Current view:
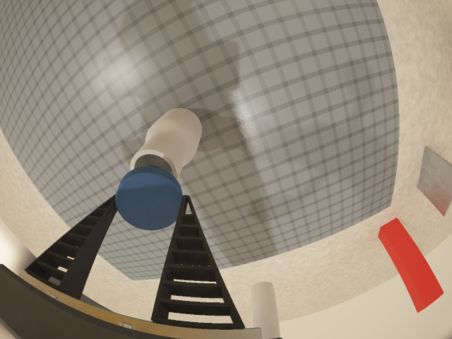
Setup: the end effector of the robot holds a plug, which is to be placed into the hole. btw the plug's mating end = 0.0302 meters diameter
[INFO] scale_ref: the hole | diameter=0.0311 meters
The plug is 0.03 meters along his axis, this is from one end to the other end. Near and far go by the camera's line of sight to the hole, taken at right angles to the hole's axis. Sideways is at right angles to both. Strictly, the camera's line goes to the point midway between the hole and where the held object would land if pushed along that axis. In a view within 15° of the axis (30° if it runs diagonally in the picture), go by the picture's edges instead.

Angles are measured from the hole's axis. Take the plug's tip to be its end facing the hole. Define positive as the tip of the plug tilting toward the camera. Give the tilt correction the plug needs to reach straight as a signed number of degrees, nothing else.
14

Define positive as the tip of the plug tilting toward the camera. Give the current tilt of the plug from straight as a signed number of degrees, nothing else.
-14

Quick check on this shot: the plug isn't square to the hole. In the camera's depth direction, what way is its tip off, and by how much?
Away from the camera, 14°

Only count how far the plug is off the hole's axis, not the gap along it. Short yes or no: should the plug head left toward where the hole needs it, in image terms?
Yes

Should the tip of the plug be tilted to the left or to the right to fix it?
The tip should be tilted to the right.

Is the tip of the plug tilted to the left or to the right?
The tip is tilted to the left.

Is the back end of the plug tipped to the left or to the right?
right

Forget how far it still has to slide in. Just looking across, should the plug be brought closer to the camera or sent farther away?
closer
